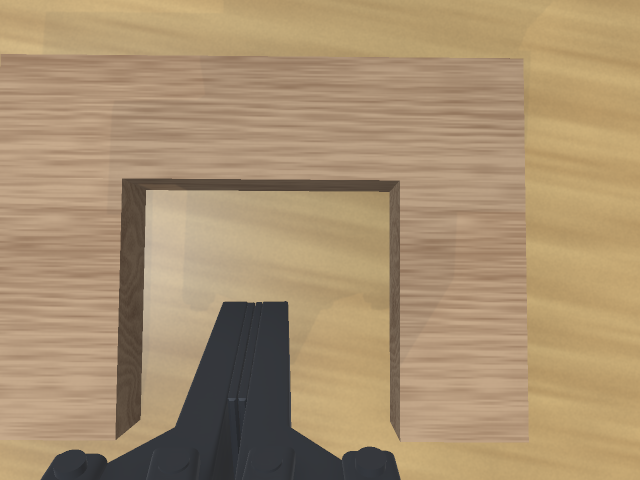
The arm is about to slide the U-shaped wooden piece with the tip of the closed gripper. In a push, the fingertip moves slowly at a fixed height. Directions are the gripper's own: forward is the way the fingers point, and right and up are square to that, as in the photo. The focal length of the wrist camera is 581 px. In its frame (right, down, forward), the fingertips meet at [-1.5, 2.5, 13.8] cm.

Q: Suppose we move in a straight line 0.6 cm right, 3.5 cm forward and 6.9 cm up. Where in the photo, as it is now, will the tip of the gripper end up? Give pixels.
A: [282, 26]

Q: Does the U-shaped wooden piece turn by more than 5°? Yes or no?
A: No

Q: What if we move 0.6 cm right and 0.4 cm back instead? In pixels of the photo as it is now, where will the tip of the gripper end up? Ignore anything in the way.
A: [282, 352]

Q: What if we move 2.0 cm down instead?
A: [261, 410]
